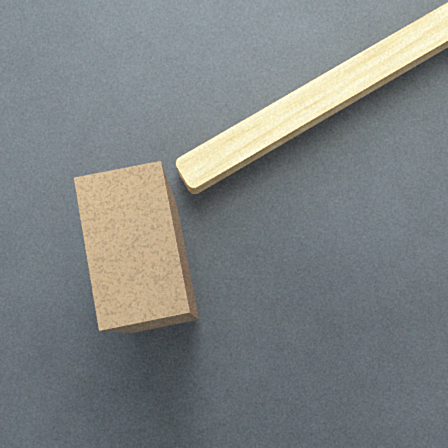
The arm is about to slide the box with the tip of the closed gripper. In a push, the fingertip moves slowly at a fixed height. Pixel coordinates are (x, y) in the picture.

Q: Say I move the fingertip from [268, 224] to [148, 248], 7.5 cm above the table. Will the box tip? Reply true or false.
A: true
